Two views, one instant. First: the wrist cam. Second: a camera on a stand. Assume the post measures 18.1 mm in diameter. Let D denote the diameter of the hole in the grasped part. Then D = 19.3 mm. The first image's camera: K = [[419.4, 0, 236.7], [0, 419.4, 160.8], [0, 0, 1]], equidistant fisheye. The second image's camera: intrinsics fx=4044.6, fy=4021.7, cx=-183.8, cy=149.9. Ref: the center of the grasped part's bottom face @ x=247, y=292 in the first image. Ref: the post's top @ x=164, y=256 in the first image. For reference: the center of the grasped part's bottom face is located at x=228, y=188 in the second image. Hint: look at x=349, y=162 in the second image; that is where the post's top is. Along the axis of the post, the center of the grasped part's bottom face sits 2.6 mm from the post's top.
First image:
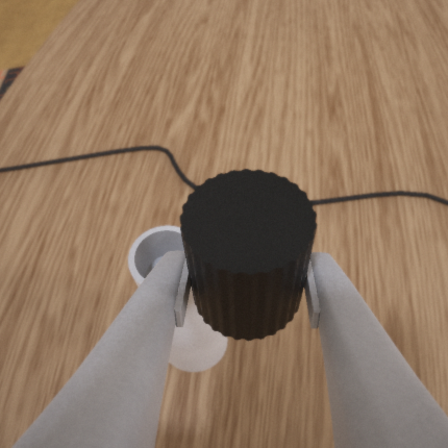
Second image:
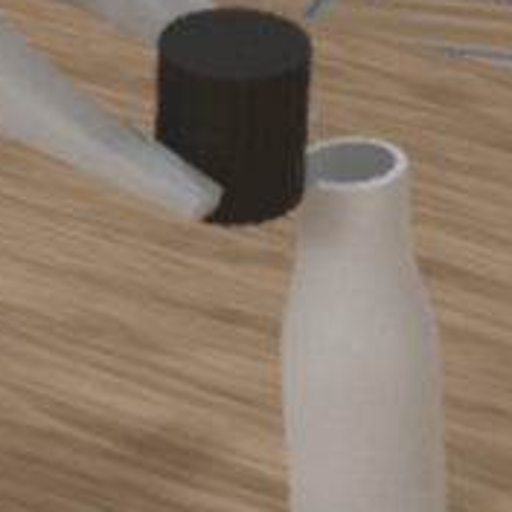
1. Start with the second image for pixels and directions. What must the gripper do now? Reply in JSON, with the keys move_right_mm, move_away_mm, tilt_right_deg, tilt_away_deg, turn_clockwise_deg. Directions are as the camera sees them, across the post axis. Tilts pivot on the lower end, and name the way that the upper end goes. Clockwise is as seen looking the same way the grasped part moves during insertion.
{"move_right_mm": 19.0, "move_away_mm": 11.6, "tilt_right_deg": -5, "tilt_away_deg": 3, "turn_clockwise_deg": 0}
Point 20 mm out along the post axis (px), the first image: x=148, y=208
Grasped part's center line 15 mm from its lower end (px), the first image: x=248, y=252
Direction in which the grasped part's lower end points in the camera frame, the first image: [0.01, 0.74, 0.67]
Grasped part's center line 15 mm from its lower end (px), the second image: x=232, y=104
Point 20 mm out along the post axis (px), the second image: x=343, y=48
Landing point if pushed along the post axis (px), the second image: x=229, y=203
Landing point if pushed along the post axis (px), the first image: x=247, y=296

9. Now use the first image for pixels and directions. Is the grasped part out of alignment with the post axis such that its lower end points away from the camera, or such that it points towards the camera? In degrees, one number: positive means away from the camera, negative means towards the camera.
-6.2

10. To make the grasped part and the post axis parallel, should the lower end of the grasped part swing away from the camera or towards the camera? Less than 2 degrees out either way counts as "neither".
Away
